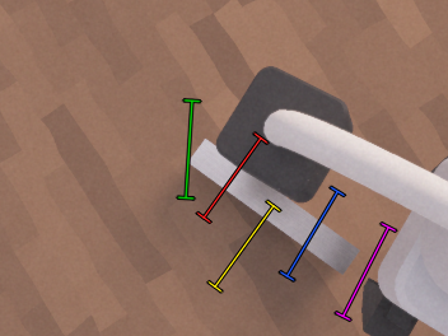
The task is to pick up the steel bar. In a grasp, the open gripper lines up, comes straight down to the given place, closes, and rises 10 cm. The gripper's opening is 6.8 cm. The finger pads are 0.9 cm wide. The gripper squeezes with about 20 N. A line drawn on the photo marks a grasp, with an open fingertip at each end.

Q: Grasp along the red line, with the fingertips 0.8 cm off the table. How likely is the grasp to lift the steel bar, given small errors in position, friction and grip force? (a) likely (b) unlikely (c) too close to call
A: a
